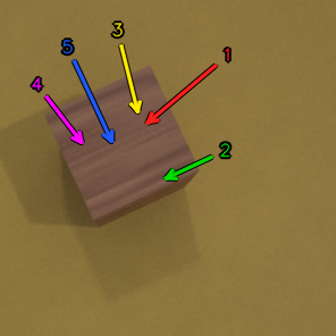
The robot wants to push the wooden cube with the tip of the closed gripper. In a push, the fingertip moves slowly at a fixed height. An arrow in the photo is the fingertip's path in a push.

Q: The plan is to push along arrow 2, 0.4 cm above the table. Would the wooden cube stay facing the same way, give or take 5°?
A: No
